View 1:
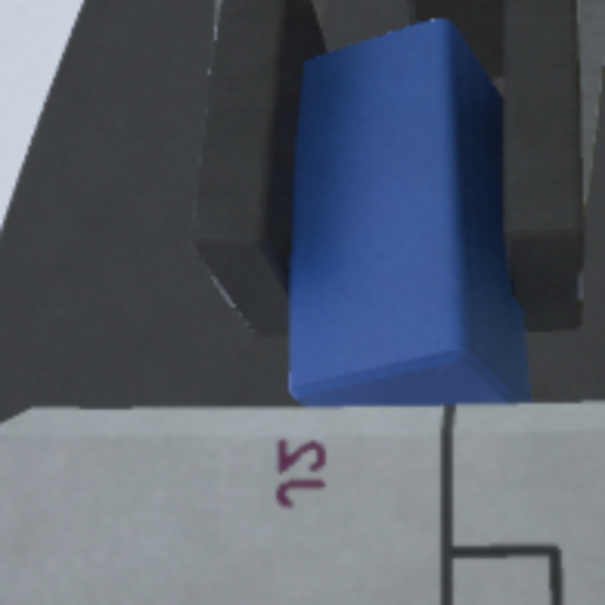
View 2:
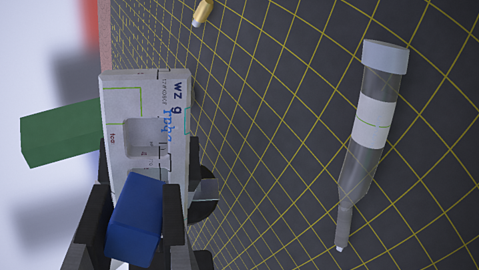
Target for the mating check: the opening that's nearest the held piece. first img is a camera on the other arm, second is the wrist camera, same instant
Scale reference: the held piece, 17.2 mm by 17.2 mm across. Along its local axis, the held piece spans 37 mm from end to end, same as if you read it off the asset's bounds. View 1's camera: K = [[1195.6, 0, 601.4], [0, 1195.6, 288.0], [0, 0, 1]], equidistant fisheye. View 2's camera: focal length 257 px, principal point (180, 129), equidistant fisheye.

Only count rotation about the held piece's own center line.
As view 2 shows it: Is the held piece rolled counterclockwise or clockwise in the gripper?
Clockwise
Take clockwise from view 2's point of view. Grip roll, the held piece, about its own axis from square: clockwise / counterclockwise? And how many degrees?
Clockwise, 18.5°
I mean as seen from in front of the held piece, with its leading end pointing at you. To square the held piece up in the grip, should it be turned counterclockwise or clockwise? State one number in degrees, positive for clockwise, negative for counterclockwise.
+18.5
